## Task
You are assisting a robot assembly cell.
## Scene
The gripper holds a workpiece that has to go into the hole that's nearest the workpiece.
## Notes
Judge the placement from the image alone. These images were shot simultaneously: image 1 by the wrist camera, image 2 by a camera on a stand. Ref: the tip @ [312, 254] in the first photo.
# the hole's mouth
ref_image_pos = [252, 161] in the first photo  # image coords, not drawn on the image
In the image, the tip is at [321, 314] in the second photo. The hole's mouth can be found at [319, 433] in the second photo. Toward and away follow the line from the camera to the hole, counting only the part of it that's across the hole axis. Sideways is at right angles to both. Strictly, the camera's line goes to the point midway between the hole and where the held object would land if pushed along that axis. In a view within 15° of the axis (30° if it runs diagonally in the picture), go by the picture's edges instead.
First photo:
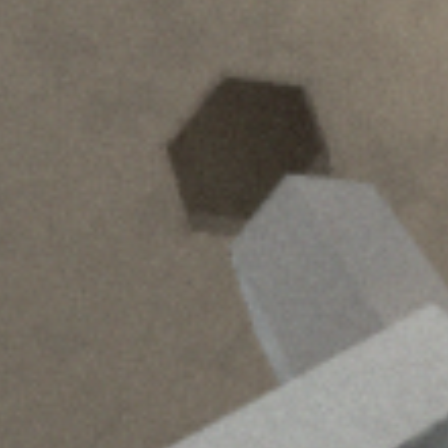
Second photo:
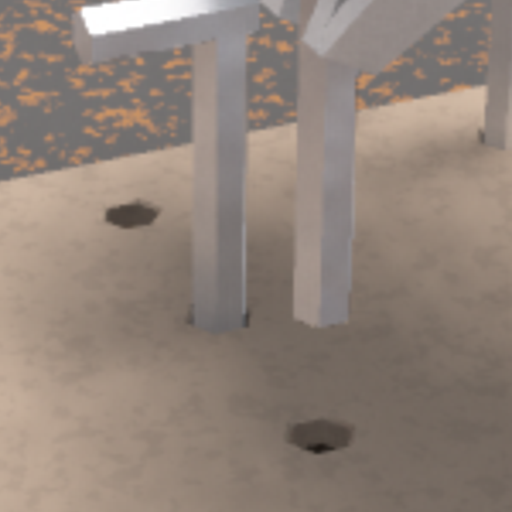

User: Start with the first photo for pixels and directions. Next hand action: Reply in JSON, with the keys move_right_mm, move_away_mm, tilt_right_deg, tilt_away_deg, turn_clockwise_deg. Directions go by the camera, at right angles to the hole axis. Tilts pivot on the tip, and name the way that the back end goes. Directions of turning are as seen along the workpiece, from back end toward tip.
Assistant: {"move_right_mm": -0.2, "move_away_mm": 0.0, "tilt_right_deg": 0, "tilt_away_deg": 0, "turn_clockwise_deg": 0}
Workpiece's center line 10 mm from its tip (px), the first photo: [356, 326]
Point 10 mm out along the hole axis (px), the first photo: [285, 217]
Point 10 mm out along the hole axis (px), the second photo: [321, 361]
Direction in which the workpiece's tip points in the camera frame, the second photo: [0.03, 0.86, 0.51]
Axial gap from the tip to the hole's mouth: 16 mm
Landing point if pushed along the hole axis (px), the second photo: [318, 433]
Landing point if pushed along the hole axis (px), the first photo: [254, 158]
